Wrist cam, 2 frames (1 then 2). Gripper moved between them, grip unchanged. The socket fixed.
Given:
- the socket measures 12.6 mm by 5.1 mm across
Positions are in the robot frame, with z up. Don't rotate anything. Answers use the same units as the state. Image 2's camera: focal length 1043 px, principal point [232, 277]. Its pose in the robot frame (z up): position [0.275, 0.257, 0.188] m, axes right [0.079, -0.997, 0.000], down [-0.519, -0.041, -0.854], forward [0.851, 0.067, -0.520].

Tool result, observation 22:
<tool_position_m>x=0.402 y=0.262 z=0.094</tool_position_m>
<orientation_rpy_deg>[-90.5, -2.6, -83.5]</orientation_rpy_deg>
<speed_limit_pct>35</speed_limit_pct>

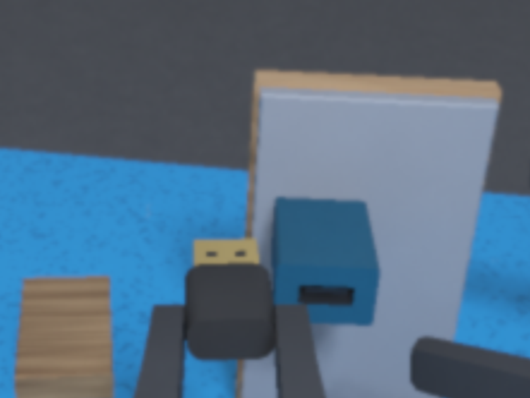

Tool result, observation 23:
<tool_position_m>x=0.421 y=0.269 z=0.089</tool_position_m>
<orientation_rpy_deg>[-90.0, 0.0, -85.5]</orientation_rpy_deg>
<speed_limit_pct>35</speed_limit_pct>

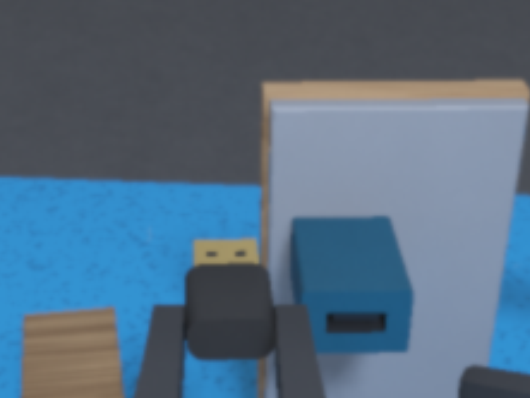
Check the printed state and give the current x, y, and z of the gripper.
x=0.421 y=0.269 z=0.089
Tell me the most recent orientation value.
[-90.0, 0.0, -85.5]
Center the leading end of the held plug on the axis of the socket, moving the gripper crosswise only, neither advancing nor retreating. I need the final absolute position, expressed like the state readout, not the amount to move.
x=0.424 y=0.242 z=0.066
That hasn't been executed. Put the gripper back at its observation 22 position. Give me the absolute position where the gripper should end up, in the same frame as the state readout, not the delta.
x=0.402 y=0.262 z=0.094
